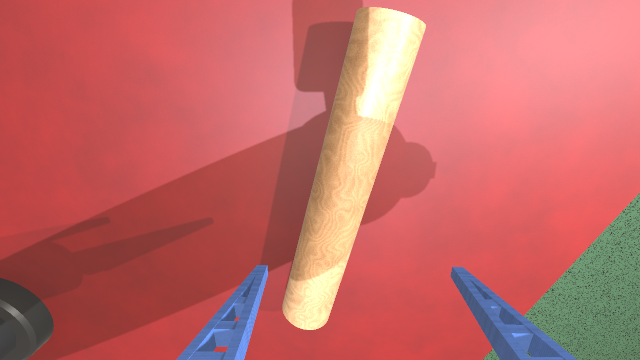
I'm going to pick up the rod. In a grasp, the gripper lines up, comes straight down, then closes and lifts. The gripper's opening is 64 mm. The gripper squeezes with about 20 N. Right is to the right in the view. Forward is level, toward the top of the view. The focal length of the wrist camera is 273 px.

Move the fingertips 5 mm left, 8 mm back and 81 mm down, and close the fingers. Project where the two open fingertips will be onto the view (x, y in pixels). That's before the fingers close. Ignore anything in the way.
(286, 199) and (387, 199)

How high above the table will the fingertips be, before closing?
39 mm

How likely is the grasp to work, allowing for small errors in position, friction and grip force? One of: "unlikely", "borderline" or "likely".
unlikely

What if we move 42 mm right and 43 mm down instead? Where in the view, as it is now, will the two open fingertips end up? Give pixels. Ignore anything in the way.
(369, 215) and (500, 215)

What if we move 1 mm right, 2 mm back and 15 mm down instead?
(277, 250) and (435, 251)

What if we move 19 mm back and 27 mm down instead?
(281, 266) and (419, 267)

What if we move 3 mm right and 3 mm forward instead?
(276, 262) and (463, 263)

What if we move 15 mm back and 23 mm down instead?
(280, 264) and (423, 265)

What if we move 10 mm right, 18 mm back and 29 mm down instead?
(304, 261) and (440, 262)

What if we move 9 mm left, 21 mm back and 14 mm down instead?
(255, 289) and (406, 290)

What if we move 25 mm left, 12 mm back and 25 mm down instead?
(225, 255) and (366, 256)
